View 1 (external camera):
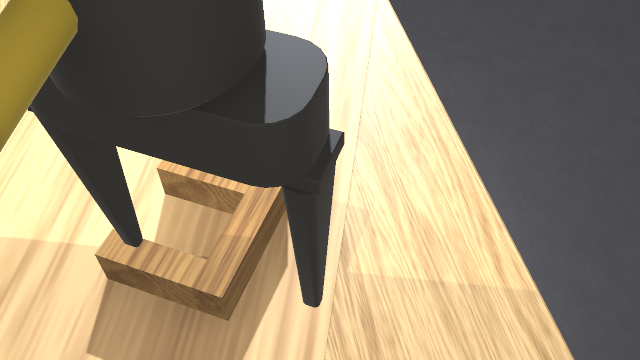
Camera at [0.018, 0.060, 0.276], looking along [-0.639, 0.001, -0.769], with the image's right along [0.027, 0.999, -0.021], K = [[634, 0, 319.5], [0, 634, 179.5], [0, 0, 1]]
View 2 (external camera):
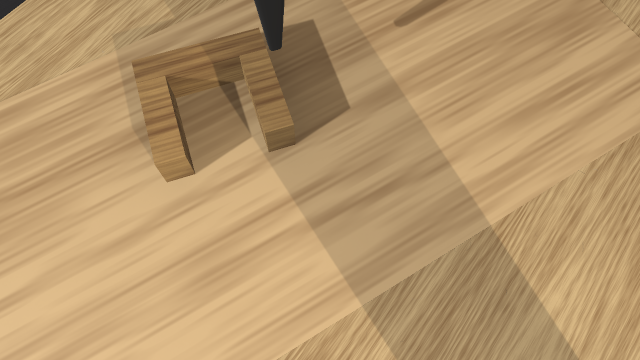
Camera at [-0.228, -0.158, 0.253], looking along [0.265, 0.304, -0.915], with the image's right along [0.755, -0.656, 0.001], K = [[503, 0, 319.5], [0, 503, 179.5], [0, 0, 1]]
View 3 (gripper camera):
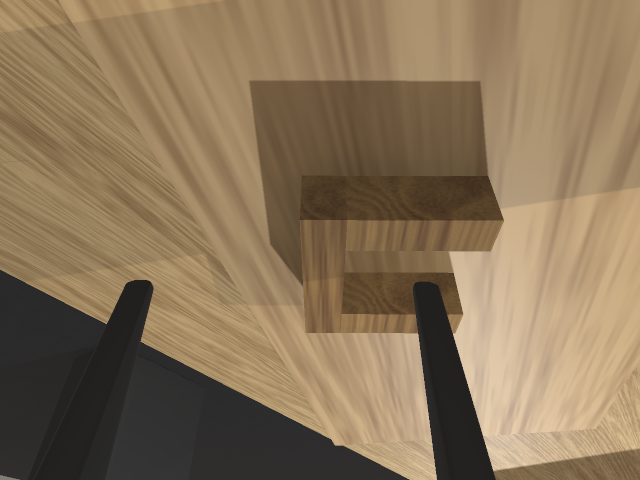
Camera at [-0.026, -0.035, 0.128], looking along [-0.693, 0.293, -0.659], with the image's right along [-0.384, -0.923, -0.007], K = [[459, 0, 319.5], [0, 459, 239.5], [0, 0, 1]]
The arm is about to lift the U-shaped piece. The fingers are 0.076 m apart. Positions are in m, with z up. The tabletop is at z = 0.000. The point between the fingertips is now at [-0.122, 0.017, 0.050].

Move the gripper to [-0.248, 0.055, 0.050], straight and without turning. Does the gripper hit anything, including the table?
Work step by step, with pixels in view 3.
Path of the gripper's tip: [282, 285] to [325, 436]
Height above the table: 0.050 m to 0.050 m
Nothing is in the way.
Answer: No.
